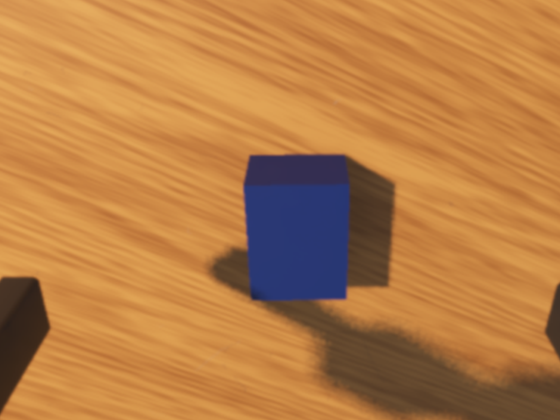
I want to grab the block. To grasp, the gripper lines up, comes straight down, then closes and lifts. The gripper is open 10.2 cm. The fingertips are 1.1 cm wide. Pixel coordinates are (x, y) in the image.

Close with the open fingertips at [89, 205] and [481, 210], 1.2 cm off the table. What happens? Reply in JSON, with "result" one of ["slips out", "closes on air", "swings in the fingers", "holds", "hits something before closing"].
{"result": "holds"}
